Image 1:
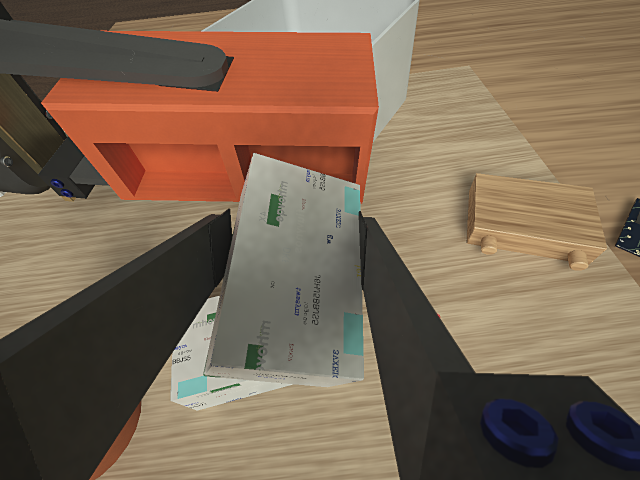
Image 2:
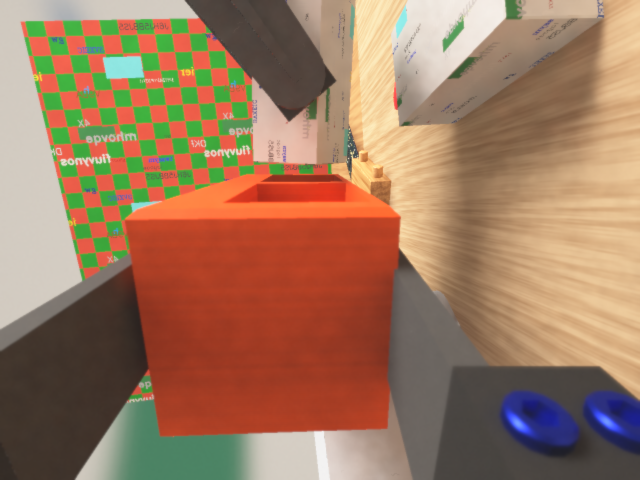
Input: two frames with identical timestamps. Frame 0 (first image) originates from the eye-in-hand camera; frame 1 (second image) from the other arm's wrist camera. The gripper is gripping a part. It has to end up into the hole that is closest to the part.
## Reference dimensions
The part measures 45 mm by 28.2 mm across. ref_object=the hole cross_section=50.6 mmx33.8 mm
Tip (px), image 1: (298, 189)
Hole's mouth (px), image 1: (299, 175)
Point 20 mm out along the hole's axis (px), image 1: (296, 211)
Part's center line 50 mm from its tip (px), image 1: (287, 299)
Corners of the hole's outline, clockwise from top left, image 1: (233, 144), (360, 146), (353, 200), (249, 198)
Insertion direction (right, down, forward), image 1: [0.03, -0.85, 0.53]
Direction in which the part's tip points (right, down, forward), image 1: [0.04, -0.87, 0.50]
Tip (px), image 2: (304, 162)
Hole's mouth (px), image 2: (302, 177)
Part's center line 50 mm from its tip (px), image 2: (307, 42)
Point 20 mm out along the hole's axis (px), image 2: (302, 133)
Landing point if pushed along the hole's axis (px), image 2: (305, 177)
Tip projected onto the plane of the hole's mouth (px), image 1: (299, 177)
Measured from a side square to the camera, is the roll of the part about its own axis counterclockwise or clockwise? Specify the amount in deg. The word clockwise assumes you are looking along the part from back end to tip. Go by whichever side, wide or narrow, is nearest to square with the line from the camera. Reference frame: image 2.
Clockwise, 22 degrees
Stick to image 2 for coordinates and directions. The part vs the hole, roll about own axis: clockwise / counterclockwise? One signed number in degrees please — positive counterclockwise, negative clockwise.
-22
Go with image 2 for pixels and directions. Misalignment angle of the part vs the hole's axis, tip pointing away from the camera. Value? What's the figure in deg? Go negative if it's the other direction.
1
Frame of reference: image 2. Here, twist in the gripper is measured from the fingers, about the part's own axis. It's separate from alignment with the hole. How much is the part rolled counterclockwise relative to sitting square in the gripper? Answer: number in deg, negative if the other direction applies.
-22
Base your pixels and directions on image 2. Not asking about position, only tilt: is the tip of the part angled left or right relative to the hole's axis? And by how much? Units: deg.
Left, 2 degrees
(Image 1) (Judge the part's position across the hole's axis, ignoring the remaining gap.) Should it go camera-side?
Yes.
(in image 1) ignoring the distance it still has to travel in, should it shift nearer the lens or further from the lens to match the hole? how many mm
nearer the lens, 1.1 mm
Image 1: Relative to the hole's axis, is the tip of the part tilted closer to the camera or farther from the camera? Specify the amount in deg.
Closer, 2 degrees
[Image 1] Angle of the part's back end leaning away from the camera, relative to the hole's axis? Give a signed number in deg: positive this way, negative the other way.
2
